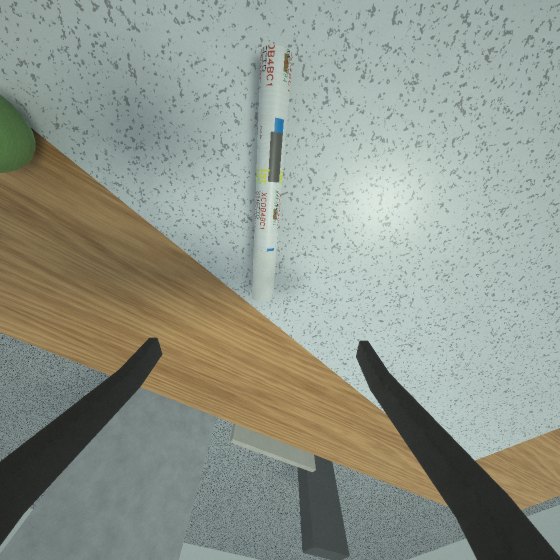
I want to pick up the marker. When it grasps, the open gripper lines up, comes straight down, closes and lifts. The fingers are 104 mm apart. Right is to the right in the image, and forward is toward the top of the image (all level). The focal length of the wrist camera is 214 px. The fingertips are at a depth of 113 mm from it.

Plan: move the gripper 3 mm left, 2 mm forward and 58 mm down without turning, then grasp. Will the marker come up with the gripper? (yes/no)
yes

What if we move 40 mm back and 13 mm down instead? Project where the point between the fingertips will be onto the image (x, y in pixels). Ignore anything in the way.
(263, 380)

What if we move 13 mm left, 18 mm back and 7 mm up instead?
(234, 383)

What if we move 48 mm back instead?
(262, 406)

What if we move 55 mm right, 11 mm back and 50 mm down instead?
(337, 311)
